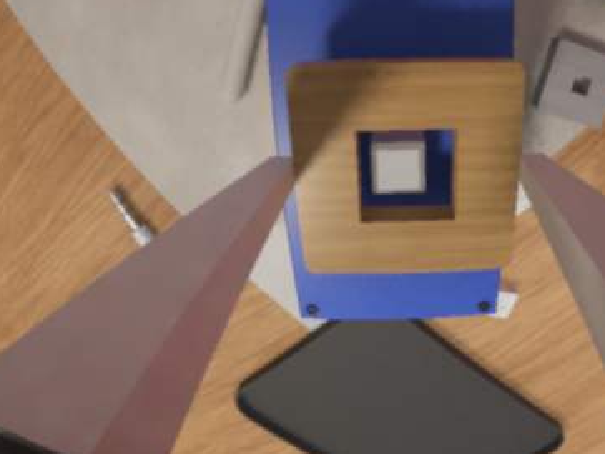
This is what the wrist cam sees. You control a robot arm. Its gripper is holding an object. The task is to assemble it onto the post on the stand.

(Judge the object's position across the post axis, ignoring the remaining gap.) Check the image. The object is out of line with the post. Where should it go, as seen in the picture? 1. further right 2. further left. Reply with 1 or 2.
2
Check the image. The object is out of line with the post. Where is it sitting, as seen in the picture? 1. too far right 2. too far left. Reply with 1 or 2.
1
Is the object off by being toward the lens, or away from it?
Toward the lens, 2 mm.
